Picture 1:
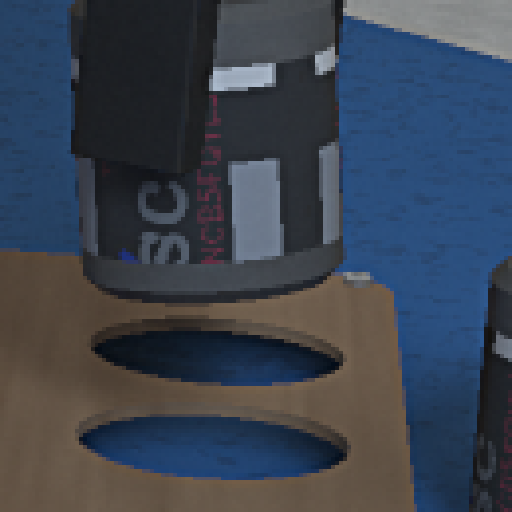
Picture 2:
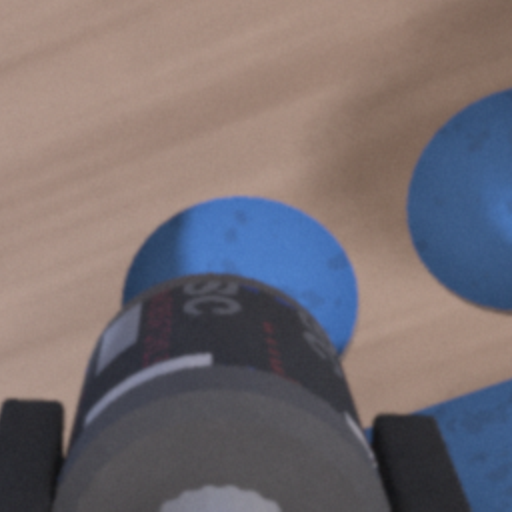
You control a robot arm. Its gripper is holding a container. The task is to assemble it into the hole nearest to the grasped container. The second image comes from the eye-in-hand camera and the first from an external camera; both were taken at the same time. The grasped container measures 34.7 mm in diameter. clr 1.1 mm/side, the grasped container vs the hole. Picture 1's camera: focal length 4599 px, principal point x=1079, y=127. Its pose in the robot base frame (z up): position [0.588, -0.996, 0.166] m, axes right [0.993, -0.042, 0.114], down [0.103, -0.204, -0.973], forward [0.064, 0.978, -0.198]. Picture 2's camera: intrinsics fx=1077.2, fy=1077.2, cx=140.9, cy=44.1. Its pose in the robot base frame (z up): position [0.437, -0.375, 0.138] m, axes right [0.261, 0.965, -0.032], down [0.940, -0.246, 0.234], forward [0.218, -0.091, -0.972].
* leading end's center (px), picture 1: x=214, y=278
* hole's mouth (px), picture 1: x=213, y=440
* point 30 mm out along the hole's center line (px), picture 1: x=230, y=227
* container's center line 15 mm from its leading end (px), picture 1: x=209, y=169
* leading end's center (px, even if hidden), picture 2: x=213, y=393
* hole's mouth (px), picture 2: x=240, y=308
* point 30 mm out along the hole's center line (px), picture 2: x=253, y=419
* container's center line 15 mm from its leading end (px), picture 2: x=216, y=448
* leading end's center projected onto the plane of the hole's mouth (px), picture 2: x=208, y=309
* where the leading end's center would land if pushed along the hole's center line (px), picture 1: x=200, y=448

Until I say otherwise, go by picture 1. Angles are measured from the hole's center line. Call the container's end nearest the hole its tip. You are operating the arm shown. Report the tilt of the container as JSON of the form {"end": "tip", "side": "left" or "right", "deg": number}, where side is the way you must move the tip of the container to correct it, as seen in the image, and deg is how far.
{"end": "tip", "side": "left", "deg": 7.0}

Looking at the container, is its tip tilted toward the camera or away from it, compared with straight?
toward

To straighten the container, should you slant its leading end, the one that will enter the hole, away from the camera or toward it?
away

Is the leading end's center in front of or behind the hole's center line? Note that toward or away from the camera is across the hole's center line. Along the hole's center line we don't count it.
in front

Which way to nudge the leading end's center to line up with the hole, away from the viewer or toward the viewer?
away

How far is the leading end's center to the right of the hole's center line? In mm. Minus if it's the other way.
-1.6

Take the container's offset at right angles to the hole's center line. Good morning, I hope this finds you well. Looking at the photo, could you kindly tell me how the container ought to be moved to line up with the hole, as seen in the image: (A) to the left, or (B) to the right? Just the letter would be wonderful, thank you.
B

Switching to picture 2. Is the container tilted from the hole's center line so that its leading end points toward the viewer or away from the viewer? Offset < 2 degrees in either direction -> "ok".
away

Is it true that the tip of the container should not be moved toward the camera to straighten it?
No
